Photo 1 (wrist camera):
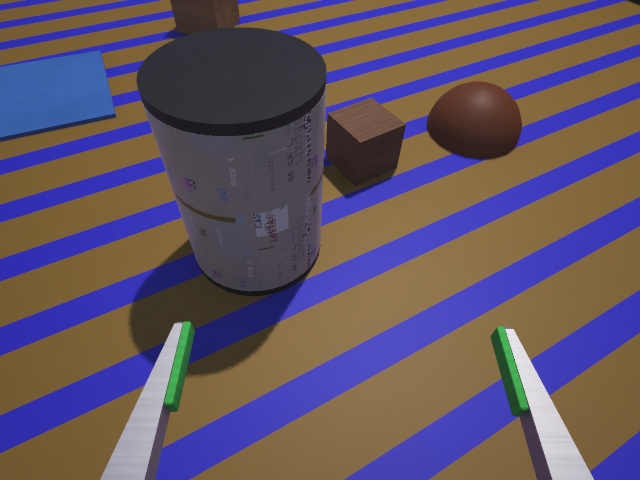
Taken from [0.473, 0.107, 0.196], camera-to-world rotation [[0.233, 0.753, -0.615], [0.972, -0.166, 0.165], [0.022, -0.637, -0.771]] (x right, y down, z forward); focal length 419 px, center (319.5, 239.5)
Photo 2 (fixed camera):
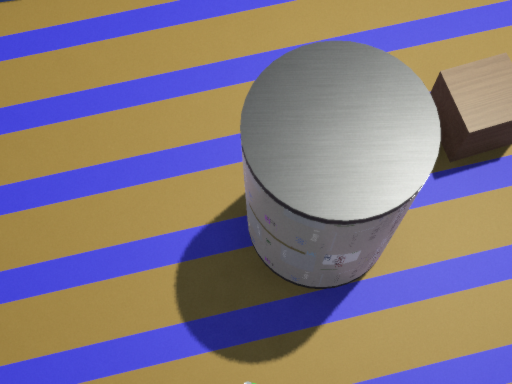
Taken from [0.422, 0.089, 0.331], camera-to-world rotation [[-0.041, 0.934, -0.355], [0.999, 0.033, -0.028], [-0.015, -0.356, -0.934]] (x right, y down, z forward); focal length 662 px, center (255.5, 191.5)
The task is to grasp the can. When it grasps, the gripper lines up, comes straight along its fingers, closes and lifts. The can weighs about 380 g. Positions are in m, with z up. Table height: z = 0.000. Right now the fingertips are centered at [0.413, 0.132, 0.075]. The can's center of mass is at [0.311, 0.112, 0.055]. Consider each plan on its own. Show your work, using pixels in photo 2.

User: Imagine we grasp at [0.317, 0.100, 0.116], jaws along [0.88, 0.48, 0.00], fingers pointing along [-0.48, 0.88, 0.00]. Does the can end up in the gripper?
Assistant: Open fingertips: [249, 30] and [375, 247]
Their height above the table: 0.116 m
Way in: clear.
Between the pads: nothing. They close 0.003 m to the side of it.
Answer: No

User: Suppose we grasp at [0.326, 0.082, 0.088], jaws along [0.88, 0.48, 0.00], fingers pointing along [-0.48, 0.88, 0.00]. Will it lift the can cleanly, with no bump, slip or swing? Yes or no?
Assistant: Open fingertips: [206, 86] and [315, 289]
Their height above the table: 0.088 m
Way in: clear.
The fingers overlap it by 0.004 m from their tips.
They only catch its edge, so the first finger pushes it aside.
Answer: No
